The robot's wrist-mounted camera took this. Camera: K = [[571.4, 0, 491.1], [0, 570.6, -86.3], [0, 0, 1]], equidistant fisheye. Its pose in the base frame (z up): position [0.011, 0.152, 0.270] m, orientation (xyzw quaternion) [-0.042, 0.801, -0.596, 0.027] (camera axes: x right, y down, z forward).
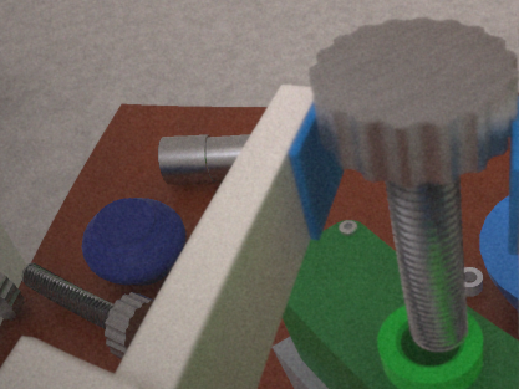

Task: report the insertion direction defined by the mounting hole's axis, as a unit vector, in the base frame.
[0.00, 0.00, -1.00]
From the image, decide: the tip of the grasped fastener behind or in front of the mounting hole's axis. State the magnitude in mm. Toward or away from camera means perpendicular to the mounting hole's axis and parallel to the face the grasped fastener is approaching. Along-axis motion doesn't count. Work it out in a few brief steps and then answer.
Lower end at (439, 330), mounting hole at (430, 340)
Gap along the axis ≈ 0.2 mm
Pushed straight in, it lands at (439, 331)
Its miss has a component of 8.2 px away from the viewer
Scale that way ≈ 2.89 px/mm
Offset = 8.2 / 2.89 = 2.8 mm
Answer: Behind, 2.8 mm
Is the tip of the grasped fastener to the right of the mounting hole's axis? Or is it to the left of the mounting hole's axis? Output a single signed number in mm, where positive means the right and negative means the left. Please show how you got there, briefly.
Lower end at (439, 330), mounting hole at (430, 340)
Gap along the axis ≈ 0.2 mm
Pushed straight in, it lands at (439, 331)
Its miss has a component of 10.1 px to the right
Scale that way ≈ 3.68 px/mm
Offset = 10.1 / 3.68 = 2.7 mm
Answer: +2.7
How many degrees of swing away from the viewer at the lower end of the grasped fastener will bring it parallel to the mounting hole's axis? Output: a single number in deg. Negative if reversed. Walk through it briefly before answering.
If it were straight, the grasped fastener would be seen about 32° from end-on
It's seen about 32° from end-on
Its tail end leans 32 - 32 = 0°
Answer: 0
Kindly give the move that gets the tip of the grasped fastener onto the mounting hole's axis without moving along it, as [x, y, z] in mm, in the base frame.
[1.9, 3.5, 0.0]
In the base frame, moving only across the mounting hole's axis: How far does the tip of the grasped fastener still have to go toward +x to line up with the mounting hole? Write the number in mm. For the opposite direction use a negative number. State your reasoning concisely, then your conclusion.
Move to the right ≈ -2.8 mm, along [-0.97, -0.26, 0.00]
Move away from the viewer ≈ -2.9 mm, along [0.26, -0.97, 0.00]
x: -2.8 × -0.97 + -2.9 × 0.26 = 2.0 mm
Answer: +2.0
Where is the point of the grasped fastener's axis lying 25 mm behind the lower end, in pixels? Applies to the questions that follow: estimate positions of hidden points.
(433, 280)
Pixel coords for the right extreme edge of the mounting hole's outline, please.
(459, 337)
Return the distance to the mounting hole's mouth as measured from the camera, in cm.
16.9 cm
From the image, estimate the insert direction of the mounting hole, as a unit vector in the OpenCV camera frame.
[-0.01, 0.96, 0.29]
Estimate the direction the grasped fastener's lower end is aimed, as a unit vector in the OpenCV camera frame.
[0.00, 0.96, 0.28]
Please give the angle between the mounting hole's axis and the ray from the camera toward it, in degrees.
31°
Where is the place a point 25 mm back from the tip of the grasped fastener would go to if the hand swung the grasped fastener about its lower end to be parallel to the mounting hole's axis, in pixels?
(433, 280)
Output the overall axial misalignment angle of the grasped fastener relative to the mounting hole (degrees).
0°
